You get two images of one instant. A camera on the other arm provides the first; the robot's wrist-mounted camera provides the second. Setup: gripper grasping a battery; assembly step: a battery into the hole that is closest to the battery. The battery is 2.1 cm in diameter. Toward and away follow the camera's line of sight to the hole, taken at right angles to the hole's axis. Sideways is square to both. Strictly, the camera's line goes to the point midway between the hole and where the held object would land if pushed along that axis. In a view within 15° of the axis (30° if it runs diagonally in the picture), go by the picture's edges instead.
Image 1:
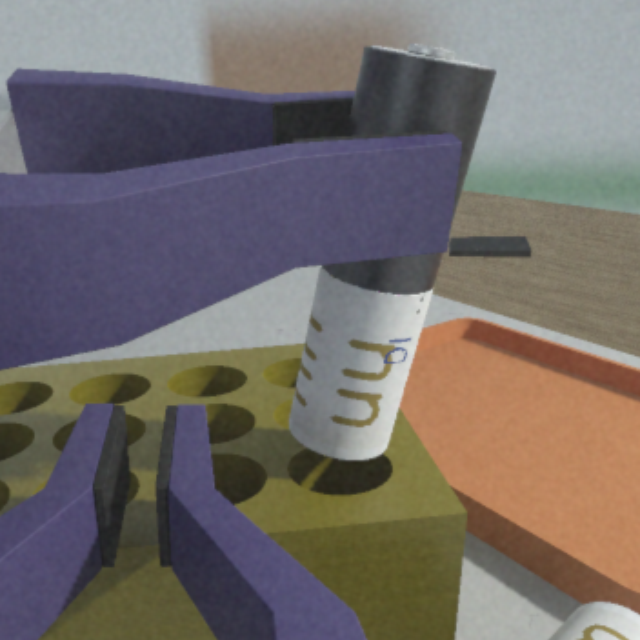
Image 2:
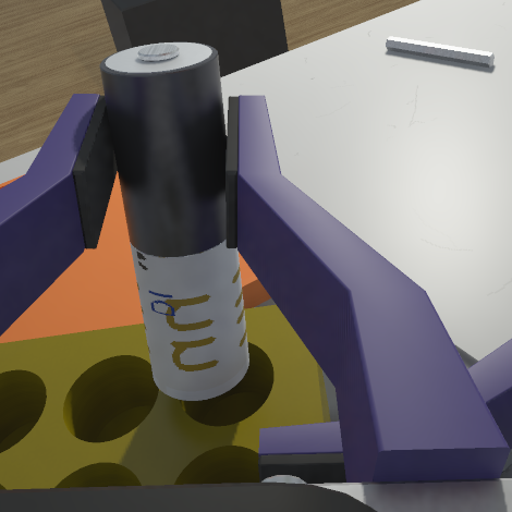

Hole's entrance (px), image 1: (339, 467)
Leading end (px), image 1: (337, 433)
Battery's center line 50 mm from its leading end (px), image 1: (398, 187)
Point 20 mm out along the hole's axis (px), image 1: (339, 377)
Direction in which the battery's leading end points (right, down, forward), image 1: [-0.15, 0.84, 0.51]
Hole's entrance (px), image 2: (226, 380)
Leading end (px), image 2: (201, 365)
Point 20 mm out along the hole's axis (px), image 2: (207, 320)
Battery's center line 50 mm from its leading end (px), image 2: (173, 157)
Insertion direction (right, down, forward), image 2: [0.14, 0.83, 0.54]
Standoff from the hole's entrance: 5.7 mm
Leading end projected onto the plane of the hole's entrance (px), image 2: (206, 381)
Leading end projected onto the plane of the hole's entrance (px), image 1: (338, 456)

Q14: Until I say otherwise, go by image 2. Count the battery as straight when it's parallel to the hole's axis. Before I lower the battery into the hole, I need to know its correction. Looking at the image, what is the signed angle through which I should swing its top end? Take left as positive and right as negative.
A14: 8.1°

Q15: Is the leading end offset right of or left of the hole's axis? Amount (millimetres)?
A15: Left, 4.0 mm

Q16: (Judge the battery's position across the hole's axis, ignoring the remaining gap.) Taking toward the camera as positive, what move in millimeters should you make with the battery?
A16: 1.7 mm

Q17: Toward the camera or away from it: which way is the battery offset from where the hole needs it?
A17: Away

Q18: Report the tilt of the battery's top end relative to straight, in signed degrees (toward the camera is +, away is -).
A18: -9.4°

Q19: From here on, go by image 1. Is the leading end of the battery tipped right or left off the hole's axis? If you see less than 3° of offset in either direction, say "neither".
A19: Left
